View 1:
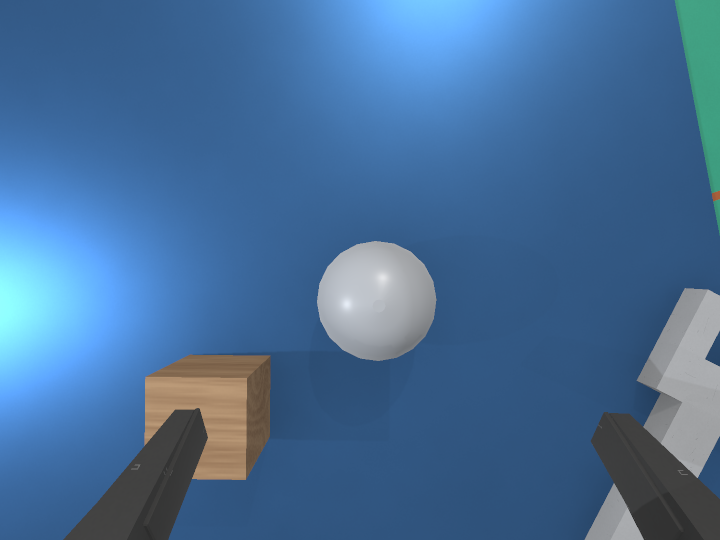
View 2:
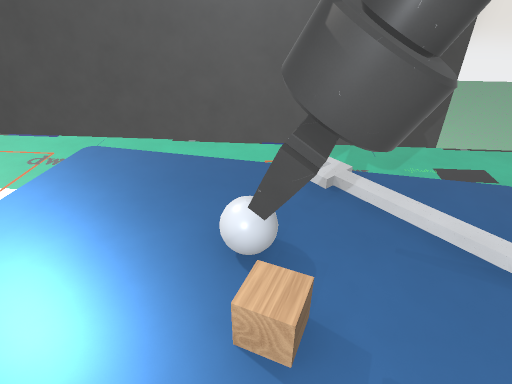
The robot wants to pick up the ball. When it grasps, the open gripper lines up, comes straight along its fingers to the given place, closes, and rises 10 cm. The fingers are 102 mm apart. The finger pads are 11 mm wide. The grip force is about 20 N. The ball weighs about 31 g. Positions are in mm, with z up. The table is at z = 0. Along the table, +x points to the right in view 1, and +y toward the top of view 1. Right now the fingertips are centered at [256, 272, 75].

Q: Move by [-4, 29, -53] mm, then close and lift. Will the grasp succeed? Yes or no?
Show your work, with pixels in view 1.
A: Open fingertips: [247, 296] and [505, 298]
Their height above the table: 22 mm
Way in: clear.
The fingers overlap it by 25 mm from their tips.
Width at the pads: 46 mm
Once gripped, the pads press on it head-on.
Weight: about 31 g
Center of mass: [376, 300]
The pads can hold that.
Answer: Yes

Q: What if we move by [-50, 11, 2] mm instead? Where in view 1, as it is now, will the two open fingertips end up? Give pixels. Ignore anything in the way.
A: [7, 380] and [403, 383]

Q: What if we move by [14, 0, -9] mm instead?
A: [267, 410] and [626, 413]
